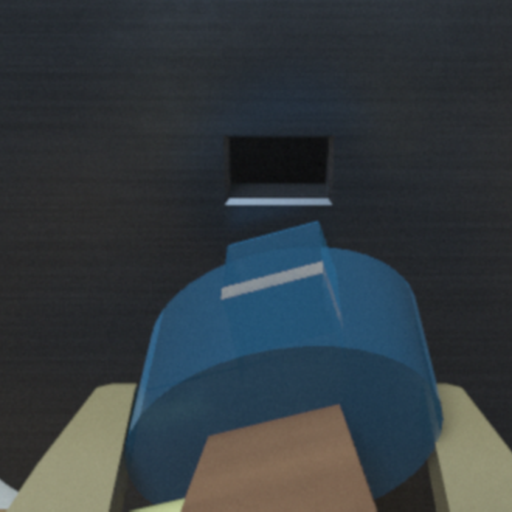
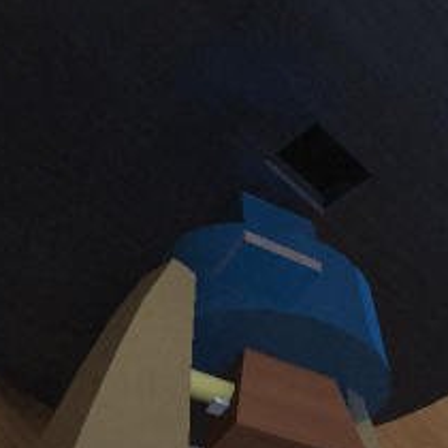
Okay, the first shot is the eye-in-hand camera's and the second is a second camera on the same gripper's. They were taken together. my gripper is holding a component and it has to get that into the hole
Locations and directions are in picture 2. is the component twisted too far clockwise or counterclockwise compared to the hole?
counterclockwise
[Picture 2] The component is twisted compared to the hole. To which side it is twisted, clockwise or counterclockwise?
Counterclockwise
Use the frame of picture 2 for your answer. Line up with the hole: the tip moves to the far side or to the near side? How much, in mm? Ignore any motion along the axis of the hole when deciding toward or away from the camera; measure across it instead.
Near side, 7.3 mm
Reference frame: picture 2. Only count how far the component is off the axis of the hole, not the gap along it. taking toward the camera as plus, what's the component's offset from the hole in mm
-7.3 mm
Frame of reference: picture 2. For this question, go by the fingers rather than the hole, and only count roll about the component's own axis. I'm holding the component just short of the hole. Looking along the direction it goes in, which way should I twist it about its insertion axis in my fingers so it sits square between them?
Clockwise
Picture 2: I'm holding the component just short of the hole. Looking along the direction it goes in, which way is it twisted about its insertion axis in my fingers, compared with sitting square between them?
Counterclockwise
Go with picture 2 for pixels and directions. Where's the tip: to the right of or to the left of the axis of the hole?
Left
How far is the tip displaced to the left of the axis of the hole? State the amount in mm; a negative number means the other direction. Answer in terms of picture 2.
10.4
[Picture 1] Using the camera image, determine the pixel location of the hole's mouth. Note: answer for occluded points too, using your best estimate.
(278, 170)
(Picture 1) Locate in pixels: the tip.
(282, 258)
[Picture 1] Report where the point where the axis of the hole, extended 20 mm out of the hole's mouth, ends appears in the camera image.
(278, 253)
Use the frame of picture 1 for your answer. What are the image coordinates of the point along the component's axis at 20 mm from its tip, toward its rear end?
(282, 357)
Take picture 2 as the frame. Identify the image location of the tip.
(262, 225)
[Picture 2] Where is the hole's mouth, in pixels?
(320, 170)
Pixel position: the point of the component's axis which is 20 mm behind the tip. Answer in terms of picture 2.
(272, 312)
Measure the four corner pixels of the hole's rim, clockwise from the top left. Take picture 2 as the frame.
(269, 161), (316, 126), (370, 178), (324, 211)
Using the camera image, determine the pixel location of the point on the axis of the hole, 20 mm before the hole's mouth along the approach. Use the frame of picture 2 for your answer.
(338, 253)
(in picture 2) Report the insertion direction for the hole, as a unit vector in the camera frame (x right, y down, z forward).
[-0.07, -0.47, 0.88]
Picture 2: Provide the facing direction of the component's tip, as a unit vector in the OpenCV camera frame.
[-0.06, -0.47, 0.88]
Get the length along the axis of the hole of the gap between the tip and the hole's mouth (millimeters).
2.2 mm
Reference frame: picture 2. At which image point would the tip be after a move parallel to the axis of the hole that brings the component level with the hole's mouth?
(261, 216)
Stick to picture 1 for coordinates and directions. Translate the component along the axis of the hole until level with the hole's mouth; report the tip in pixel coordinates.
(282, 249)
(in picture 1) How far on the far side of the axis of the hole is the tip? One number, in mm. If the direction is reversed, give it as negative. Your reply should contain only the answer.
12.7
